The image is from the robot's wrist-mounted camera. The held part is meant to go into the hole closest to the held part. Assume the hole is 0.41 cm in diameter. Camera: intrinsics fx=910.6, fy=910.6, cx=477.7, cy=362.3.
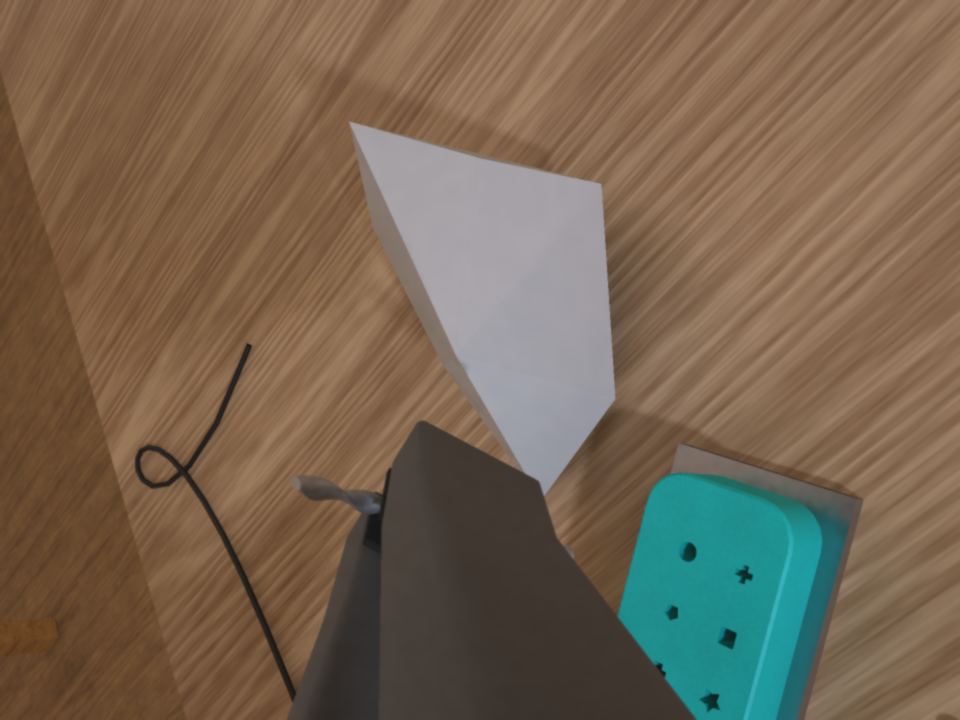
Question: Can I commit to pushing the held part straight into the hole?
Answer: No. Swing the held part's rear end 12 deg toward the bottom of the picture and 7 deg to the near side, pivoting on its leading end. Move the held part 1.1 mm to the near side. Then slide it straight in.
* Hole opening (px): [687, 551]
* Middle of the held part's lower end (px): [568, 557]
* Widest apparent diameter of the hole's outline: 20 px
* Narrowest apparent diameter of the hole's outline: 18 px
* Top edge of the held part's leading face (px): [568, 547]
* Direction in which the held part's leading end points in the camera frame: [0.74, 0.31, 0.60]
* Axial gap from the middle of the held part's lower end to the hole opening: 40.4 mm
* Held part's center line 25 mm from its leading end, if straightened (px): [472, 561]
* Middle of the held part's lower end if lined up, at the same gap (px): [573, 557]
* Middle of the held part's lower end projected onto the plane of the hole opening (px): [683, 551]
